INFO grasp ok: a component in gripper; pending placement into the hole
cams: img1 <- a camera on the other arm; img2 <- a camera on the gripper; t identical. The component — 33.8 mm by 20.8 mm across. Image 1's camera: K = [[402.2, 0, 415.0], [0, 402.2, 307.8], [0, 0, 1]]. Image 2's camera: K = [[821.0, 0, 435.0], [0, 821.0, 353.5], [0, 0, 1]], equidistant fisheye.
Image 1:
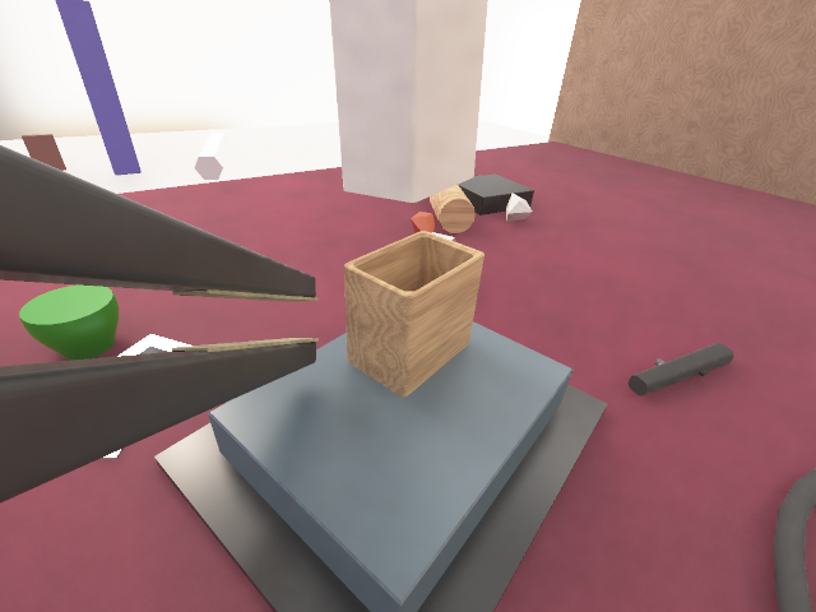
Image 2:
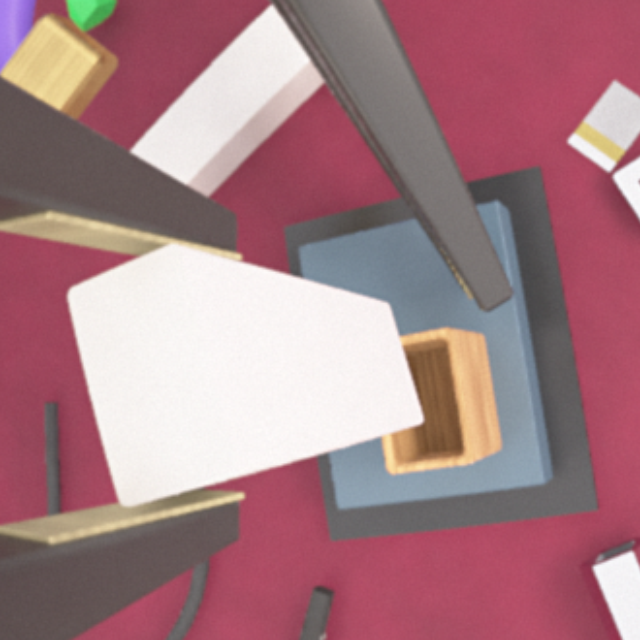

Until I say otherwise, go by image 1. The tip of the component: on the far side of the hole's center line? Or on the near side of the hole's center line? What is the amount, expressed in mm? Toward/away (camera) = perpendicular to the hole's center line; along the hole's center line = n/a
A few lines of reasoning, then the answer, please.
Image 1: tip at (413, 183), hole at (417, 258)
Image 2: tip at (370, 373), hole at (419, 401)
Let g be the gap along the axis, d the offset away from image 1's camera, and s the offset to the right in image 1
s ≈ -2.8 mm
In image 1 it looks 19.6 mm out along the axis: 0.9 g + 0.44 d + 0.01 s = 19.6
In image 2 it looks -9.2 mm across the axis (down is positive): 0.77 d + 0.64 s = -9.2
Solving: g = 26.5 mm, d = -9.6 mm
=> Near side, 9.6 mm
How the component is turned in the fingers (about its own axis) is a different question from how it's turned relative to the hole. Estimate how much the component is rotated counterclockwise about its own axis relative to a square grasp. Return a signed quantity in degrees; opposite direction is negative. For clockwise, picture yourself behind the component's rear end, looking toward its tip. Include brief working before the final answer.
Across its tip, its midline runs from (381, 178) to (448, 188)
Square in the fingers, that would run from (388, 176) to (441, 190)
So it's rolled about 17° counterclockwise
=> 17
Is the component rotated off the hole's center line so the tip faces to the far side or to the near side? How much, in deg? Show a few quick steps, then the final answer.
If it were straight, the component would be seen about 74° from end-on
It's seen about 78° from end-on
Its rear end leans 78 - 74 = 4° to the far side, so its tip points to the near side
=> Near side, 4 degrees
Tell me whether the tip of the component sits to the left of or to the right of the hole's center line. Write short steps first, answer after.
Tip at (413, 183), hole at (417, 258)
Gap along the axis ≈ 26.7 mm
Pushed straight in, it lands at (407, 272)
Its miss has a component of 9.1 px left
Scale that way ≈ 3.21 px/mm
Offset = 9.1 / 3.21 = 2.8 mm
=> Left
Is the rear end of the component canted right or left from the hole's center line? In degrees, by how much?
Left, 3 degrees
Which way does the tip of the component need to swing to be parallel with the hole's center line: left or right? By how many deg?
Left, 3 degrees
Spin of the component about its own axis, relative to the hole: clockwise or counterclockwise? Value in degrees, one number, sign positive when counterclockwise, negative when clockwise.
8
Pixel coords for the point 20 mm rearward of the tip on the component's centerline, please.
(414, 97)
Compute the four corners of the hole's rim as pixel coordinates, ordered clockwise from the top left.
(353, 264), (424, 233), (476, 253), (409, 291)
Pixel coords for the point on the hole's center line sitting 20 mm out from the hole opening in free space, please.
(422, 197)
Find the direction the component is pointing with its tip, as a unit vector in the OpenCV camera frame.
[-0.01, 0.87, 0.49]
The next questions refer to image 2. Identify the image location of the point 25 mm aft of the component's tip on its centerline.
(339, 373)
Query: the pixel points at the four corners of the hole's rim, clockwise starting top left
(375, 349), (445, 336), (464, 455), (393, 465)
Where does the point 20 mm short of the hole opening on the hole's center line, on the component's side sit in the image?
(396, 404)
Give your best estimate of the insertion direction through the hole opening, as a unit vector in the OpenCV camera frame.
[0.29, 0.02, 0.96]
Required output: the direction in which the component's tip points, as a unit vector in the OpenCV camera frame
[0.21, 0.02, 0.98]
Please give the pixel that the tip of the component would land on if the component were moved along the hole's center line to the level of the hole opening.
(403, 372)
